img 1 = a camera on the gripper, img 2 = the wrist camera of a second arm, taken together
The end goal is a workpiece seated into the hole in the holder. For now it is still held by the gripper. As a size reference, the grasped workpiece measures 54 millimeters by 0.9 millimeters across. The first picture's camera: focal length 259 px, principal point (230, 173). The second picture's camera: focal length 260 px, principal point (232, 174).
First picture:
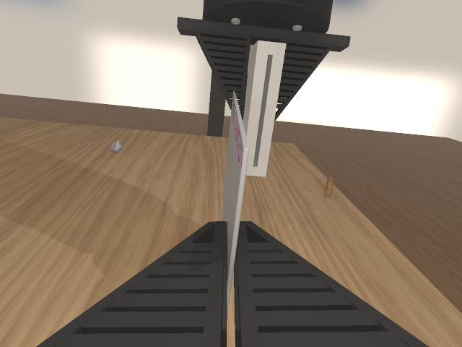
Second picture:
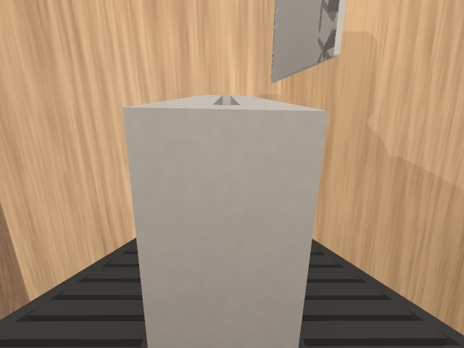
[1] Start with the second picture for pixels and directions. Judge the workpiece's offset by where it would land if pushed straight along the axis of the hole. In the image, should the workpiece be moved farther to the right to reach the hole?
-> No
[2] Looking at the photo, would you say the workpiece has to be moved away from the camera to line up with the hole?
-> No
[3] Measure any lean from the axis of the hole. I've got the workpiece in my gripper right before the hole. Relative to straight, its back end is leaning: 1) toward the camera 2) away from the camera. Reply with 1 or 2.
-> 2
